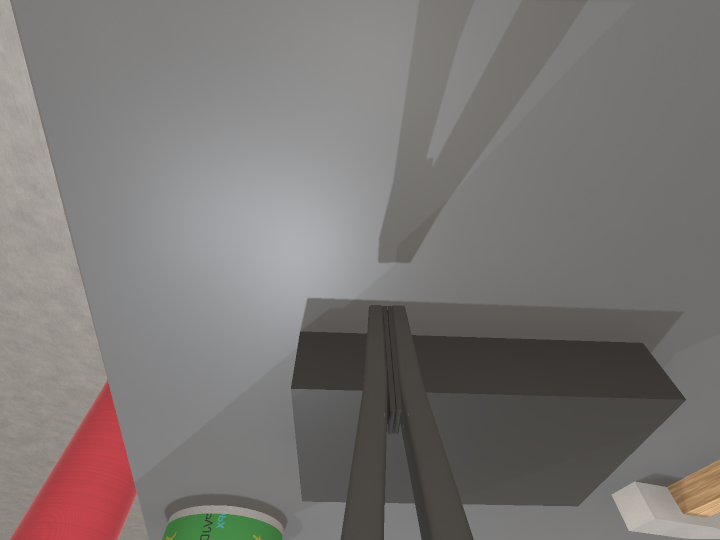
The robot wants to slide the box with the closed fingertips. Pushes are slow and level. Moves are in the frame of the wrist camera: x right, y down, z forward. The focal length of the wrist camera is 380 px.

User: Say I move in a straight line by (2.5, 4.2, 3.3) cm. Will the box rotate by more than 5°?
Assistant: No.
